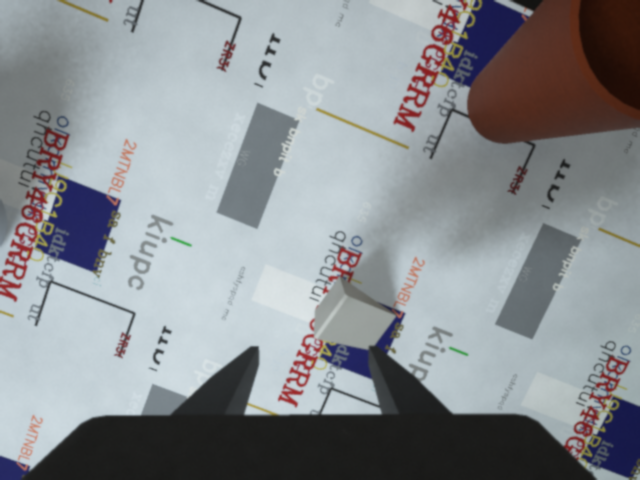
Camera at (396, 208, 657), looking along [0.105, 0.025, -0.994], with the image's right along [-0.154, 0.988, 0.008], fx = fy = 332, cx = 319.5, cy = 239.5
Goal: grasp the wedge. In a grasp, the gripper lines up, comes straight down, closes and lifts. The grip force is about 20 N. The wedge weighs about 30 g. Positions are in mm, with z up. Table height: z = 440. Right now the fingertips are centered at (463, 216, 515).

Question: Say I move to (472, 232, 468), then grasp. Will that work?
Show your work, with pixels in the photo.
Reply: Open fingertips: (296, 338) and (379, 338)
Their height above the table: 28 mm
Way in: clear.
The fingers overlap it by 13 mm from their tips.
They meet a corner or a slope.
That's too steep for friction to hold.
Answer: No.
